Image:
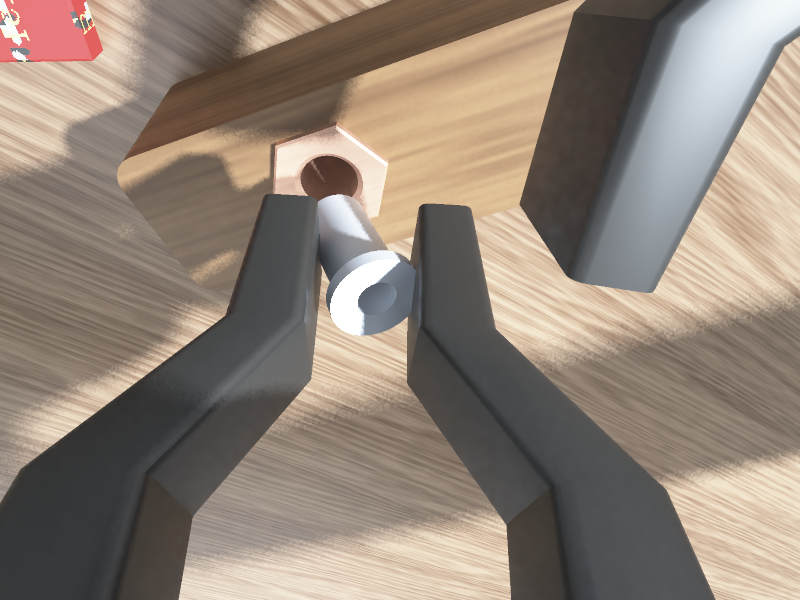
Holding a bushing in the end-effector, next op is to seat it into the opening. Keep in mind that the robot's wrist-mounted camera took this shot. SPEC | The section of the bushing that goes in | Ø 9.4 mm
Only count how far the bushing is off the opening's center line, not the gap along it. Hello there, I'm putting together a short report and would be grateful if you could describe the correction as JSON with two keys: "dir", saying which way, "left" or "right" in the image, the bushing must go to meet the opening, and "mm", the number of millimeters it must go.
{"dir": "left", "mm": 2}
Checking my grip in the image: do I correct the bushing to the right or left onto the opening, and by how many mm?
Left, 2 mm
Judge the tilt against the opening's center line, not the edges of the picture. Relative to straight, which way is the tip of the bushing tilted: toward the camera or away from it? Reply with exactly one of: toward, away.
away
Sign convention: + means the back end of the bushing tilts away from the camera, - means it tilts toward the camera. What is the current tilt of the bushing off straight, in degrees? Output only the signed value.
-6
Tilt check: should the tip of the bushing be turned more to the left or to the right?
right
